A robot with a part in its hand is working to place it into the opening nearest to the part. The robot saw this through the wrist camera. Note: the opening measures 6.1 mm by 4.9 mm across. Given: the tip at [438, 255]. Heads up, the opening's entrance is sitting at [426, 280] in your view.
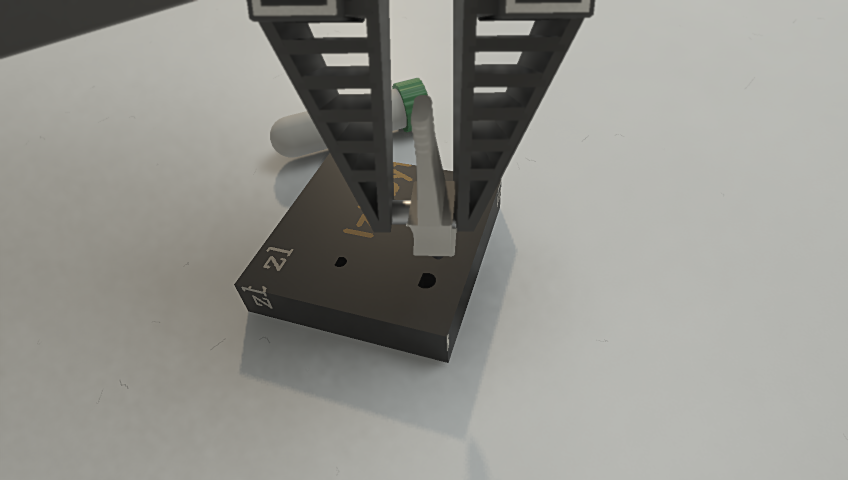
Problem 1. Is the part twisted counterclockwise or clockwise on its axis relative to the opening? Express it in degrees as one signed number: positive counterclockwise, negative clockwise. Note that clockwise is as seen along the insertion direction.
12

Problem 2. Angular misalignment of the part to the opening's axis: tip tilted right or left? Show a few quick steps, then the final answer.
Tip at [438, 255]
50 mm back along its center line: [421, 109]
If it were straight, that would be at [427, 97]
The difference has a component of 7.4 px left
At about 4.83 px/mm, that's 7.4 / 4.83 = 1.5 mm
Its top leans asin(1.5 / 50) = 2° that way, so its tip points right
Answer: Right

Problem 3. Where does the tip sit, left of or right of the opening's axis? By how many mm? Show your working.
Tip at [438, 255], opening at [426, 280]
Gap along the axis ≈ 11.8 mm
Pushed straight in, it lands at [440, 282]
Its miss has a component of 14.0 px right
Scale that way ≈ 3.36 px/mm
Offset = 14.0 / 3.36 = 4.2 mm
Answer: Right, 4.2 mm

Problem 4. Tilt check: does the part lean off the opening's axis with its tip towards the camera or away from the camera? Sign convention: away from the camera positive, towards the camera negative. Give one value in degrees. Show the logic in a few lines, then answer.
If it were straight, the part would be seen about 42° from end-on
It's seen about 37° from end-on
Its top leans 42 - 37 = 5° towards the camera, so its tip points away from the camera
Answer: 5

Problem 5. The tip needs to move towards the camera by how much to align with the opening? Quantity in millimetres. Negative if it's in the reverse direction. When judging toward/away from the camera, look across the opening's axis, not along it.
-1.1

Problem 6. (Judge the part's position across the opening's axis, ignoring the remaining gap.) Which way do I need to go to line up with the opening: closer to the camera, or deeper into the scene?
Deeper into the scene.

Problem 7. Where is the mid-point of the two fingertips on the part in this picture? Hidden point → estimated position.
[423, 219]

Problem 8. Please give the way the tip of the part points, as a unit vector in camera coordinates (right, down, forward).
[0.09, 0.62, 0.78]
